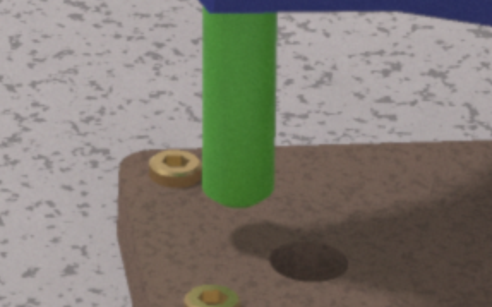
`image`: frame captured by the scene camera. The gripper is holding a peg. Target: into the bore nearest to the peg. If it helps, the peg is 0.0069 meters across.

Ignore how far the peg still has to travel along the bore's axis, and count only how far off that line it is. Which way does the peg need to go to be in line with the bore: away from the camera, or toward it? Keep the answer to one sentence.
It needs to go toward the camera.

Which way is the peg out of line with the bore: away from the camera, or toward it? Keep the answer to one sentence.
It is out of line away from the camera.

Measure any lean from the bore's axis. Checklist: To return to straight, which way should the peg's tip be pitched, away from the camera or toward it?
The tip should be pitched 4.9° toward the camera.

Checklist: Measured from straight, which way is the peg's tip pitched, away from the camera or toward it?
The tip is pitched 4.9° away from the camera.

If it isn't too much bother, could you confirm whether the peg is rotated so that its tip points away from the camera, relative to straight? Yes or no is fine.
Yes

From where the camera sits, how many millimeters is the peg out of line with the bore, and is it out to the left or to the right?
7 mm, to the left

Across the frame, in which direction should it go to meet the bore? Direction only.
right

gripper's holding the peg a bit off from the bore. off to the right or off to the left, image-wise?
to the left

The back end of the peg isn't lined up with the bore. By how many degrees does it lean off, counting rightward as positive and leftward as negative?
-2.2°

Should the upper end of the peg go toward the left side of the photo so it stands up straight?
No

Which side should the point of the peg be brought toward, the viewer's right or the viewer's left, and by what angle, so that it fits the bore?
The viewer's left, 2.2°
